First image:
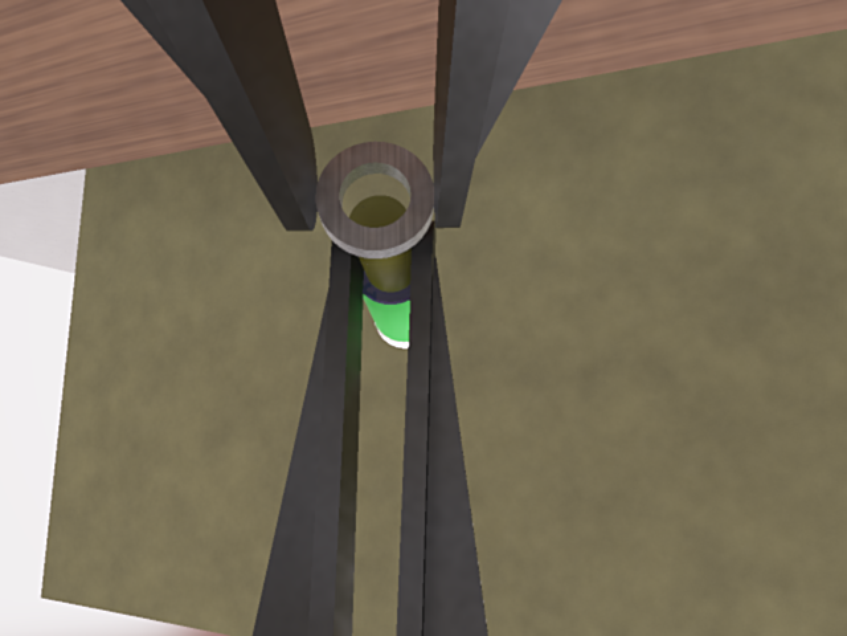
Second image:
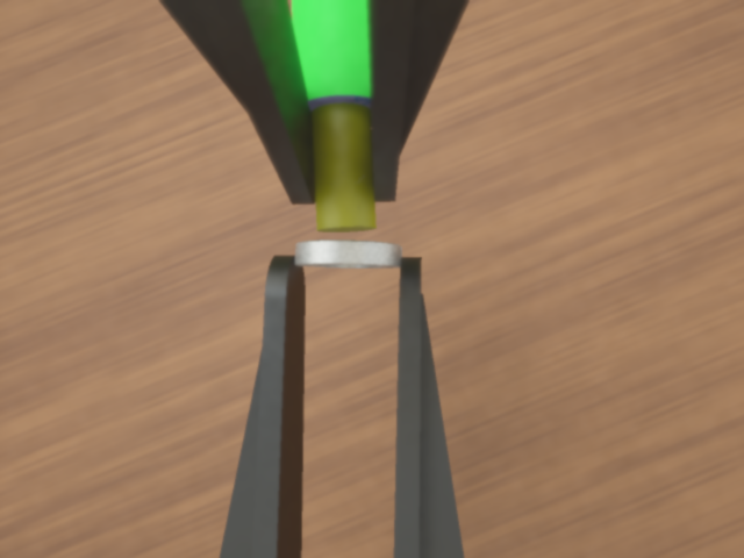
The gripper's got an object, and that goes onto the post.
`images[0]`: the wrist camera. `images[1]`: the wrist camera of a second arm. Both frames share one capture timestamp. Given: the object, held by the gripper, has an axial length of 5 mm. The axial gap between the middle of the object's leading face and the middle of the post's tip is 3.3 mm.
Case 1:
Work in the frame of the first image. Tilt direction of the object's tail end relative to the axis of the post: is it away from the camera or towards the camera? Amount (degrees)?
Towards, 3°
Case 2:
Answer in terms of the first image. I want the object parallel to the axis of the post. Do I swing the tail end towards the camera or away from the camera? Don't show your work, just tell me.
Away
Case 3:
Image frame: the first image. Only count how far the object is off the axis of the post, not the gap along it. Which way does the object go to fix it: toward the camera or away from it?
Toward the camera, 2.6 mm.
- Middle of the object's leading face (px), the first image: [376, 204]
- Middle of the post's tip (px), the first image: [378, 223]
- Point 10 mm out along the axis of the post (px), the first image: [372, 201]
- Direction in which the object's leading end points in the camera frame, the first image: [-0.01, 0.26, 0.97]
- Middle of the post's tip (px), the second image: [346, 229]
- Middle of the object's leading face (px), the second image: [349, 245]
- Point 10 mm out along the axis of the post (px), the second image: [348, 274]
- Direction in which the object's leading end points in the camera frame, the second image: [0.02, -1.00, 0.03]
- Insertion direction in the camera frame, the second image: [-0.05, -1.00, 0.00]
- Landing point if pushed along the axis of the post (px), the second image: [348, 230]
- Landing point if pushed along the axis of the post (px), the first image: [378, 211]
